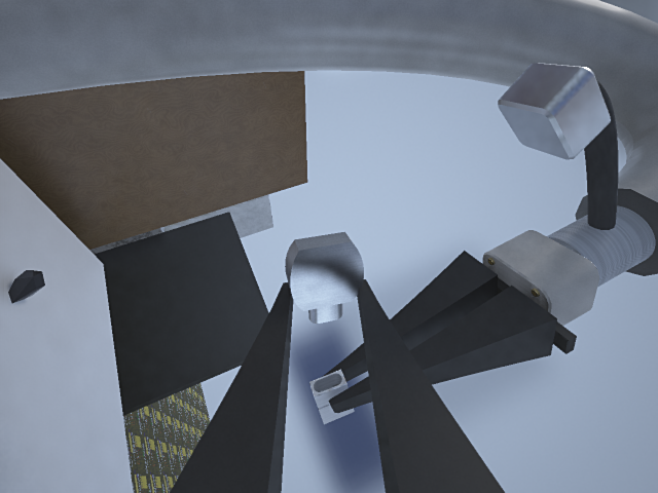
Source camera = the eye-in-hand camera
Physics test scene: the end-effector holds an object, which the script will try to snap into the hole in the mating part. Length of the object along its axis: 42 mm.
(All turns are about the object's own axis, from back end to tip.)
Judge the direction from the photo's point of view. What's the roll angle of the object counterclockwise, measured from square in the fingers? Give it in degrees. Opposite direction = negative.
14

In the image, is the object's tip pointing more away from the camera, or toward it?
away

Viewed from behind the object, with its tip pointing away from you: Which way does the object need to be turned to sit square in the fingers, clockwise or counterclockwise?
clockwise
